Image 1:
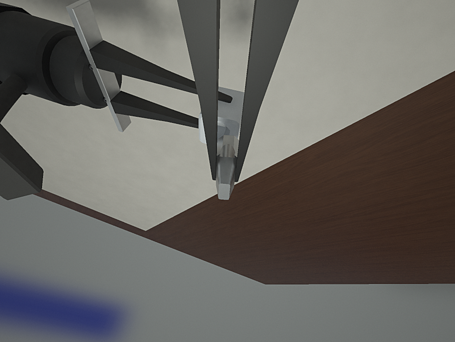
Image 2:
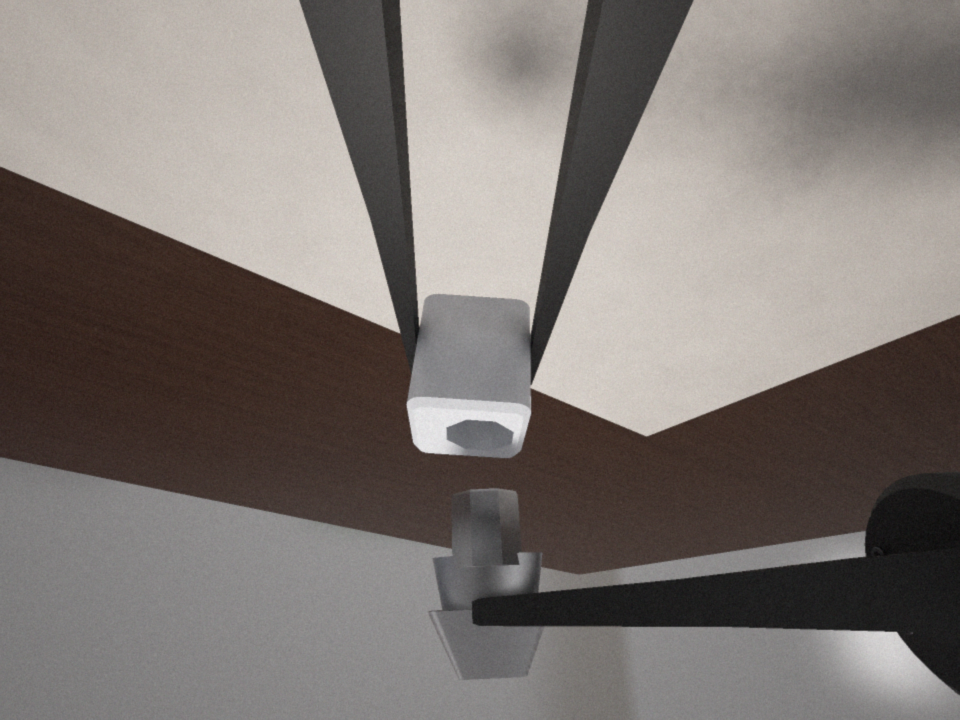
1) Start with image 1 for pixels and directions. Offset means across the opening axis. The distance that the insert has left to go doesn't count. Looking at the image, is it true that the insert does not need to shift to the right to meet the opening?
Yes
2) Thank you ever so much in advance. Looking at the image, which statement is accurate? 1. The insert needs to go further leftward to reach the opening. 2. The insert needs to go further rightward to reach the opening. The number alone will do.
1
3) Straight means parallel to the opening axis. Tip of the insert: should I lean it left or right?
Right.
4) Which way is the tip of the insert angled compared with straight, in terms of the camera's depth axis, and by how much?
Away from the camera, 7°
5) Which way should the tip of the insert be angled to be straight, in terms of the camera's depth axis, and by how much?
Toward the camera, 7°
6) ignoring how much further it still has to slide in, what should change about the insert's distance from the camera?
make it farther
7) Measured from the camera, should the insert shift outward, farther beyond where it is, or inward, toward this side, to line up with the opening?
Outward
